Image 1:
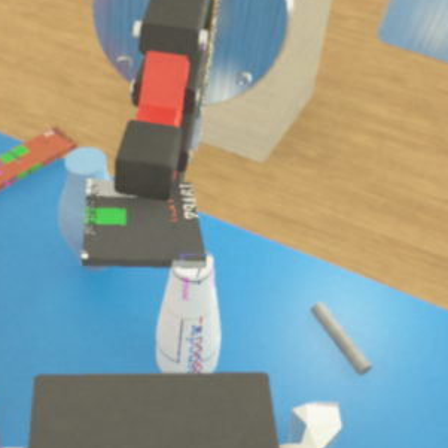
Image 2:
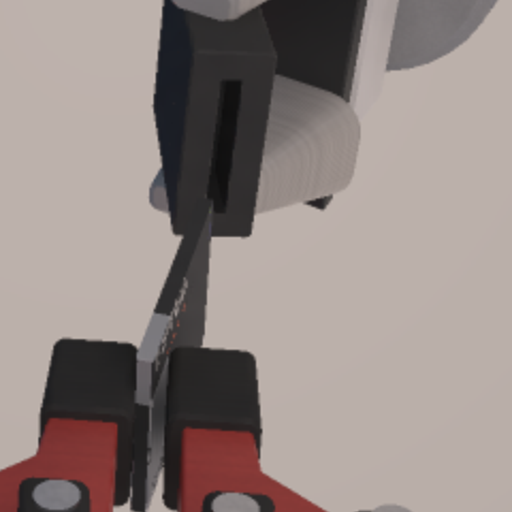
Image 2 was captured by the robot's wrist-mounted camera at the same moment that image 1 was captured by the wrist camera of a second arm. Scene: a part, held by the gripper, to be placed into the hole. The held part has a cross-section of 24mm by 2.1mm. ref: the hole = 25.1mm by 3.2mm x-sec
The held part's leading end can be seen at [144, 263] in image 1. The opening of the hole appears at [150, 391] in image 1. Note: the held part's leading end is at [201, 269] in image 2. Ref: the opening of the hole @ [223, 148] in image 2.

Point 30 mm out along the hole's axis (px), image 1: [145, 239]
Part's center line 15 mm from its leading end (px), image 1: [141, 222]
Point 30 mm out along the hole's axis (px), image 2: [252, 271]
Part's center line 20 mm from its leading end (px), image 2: [166, 368]
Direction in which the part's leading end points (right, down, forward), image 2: [0.28, -0.41, 0.87]
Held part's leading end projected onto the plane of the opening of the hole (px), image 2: [179, 148]
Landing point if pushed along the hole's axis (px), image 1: [148, 409]
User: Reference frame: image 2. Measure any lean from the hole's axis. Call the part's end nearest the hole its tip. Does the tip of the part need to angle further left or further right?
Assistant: Further left
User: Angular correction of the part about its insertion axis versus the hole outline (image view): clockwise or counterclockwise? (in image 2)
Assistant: clockwise
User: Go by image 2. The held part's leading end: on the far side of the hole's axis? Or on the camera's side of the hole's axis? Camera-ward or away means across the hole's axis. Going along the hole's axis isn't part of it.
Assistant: Camera's side
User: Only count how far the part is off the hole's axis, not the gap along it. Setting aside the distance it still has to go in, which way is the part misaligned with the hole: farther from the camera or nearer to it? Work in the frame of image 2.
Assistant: Nearer
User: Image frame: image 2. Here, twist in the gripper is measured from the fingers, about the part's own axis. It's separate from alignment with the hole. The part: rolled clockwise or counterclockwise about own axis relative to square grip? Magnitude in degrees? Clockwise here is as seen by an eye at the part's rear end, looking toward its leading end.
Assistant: 0°
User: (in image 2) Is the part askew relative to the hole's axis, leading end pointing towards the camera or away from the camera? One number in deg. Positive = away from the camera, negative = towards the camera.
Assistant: 5
